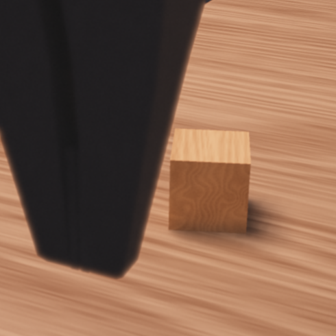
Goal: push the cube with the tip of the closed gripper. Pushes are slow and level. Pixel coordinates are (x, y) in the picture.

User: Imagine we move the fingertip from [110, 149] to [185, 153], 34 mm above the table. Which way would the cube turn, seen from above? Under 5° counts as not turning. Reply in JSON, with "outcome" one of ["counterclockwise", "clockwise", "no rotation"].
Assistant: {"outcome": "no rotation"}
